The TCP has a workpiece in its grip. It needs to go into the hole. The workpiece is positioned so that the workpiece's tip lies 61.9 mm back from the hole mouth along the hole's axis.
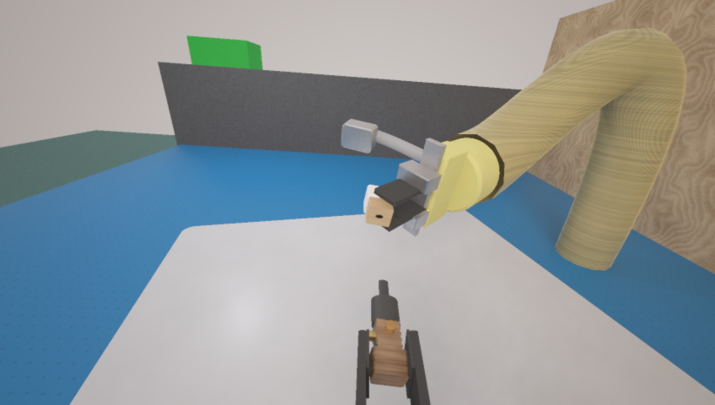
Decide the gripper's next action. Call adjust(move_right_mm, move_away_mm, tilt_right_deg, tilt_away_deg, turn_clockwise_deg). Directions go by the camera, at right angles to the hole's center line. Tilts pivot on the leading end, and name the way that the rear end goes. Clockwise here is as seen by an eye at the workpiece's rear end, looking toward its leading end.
adjust(0.0, 0.0, 0, 0, 0)
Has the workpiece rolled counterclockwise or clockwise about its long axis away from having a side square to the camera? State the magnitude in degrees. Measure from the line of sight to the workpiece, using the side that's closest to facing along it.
Unclear from this view: probably between 49° clockwise and 9° clockwise. A closer look or another angle would help.
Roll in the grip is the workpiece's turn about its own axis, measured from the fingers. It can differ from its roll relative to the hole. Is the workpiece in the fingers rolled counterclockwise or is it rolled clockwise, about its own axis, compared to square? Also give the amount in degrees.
Can't tell exactly from this view: somewhere between 41° clockwise and 1° clockwise. I'd look again from closer, or from another side.
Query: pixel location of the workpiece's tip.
(383, 281)
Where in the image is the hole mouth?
(379, 216)
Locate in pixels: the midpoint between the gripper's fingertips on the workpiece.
(386, 345)
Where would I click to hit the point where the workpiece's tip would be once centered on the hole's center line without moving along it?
(383, 281)
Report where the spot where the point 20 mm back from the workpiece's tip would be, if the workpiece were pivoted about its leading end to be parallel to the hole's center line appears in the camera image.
(385, 314)
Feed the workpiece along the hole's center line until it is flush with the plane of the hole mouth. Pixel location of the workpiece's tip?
(379, 216)
